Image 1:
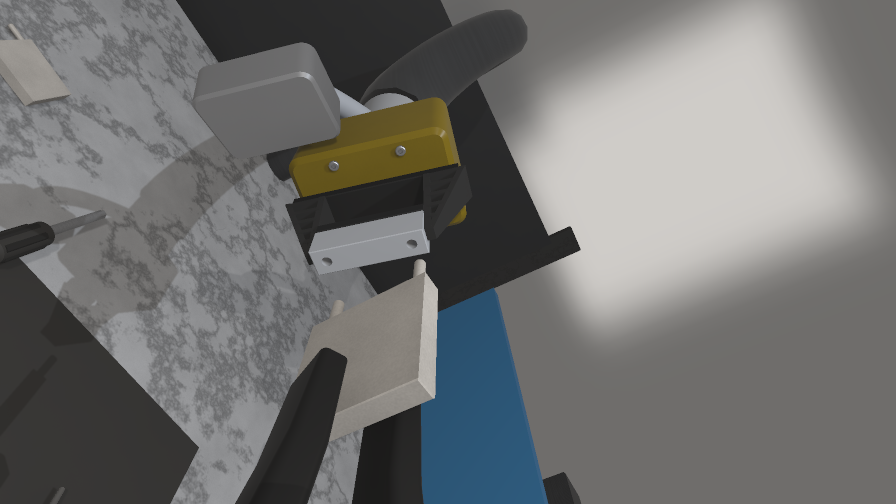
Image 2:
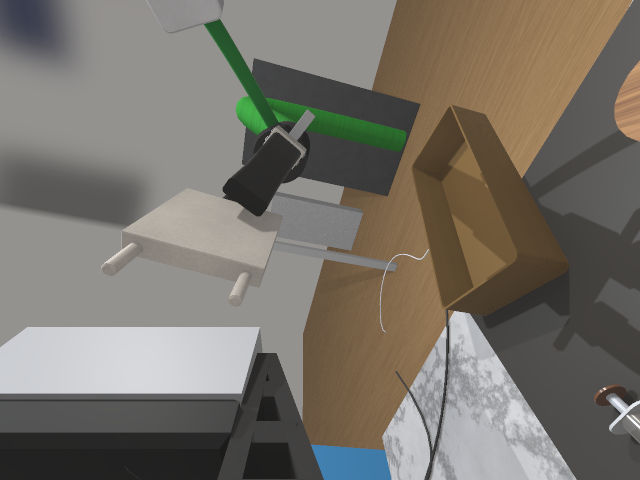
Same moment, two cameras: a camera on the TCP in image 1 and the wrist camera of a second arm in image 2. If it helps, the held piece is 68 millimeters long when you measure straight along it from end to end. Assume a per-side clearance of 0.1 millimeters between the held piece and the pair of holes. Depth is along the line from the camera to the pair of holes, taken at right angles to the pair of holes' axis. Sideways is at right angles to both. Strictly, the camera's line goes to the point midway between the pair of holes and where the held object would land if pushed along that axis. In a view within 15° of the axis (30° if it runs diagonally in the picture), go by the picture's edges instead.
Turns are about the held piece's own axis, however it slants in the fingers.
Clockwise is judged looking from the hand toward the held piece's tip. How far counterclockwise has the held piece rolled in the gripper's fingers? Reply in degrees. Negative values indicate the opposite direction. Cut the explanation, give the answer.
-23
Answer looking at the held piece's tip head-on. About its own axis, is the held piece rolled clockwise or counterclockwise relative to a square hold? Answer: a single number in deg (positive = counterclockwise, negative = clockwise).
23
